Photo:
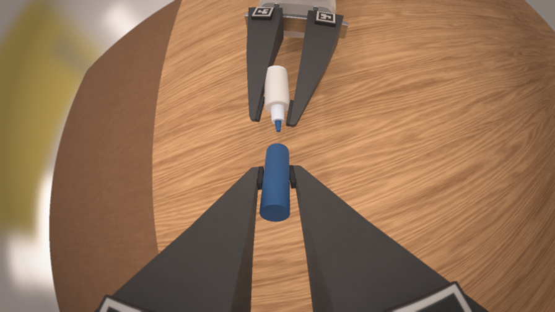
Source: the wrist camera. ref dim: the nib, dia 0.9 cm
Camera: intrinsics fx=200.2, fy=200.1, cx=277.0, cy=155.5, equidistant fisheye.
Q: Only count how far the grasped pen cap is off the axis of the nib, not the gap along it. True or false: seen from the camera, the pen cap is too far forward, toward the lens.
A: True
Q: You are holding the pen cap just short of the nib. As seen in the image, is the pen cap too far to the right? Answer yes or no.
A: No
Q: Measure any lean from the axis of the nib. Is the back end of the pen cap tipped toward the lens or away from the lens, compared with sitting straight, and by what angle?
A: Toward the lens, 32°
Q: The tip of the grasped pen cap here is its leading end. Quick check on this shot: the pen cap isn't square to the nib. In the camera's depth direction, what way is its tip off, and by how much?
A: Away from the camera, 32°
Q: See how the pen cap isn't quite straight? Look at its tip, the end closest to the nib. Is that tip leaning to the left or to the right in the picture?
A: Right
